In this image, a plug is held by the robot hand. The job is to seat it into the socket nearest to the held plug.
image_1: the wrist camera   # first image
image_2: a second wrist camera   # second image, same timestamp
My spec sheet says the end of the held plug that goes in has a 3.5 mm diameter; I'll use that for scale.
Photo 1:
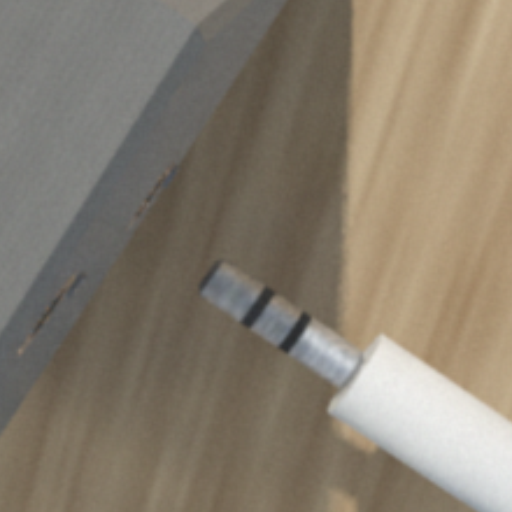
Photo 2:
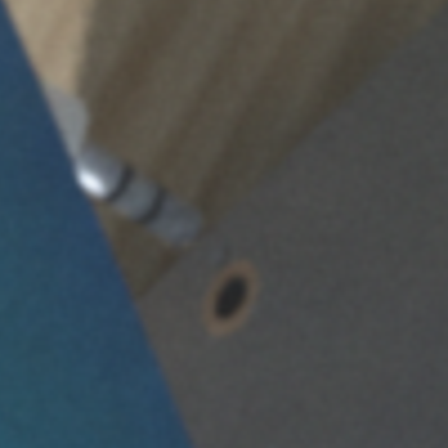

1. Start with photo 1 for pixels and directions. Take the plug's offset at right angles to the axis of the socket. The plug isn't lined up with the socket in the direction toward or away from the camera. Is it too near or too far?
Too far
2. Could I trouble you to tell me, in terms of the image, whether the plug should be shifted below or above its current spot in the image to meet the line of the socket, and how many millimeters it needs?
Above, 2.6 mm
